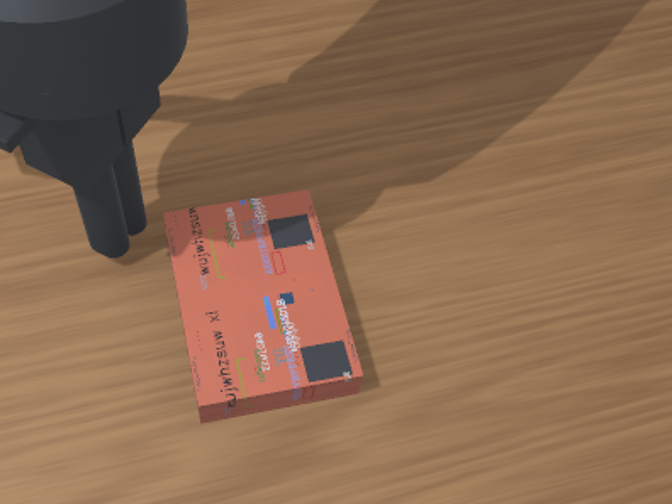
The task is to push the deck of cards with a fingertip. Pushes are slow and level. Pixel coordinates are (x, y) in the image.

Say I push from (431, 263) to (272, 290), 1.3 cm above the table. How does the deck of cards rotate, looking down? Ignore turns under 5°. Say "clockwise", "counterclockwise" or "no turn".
no turn
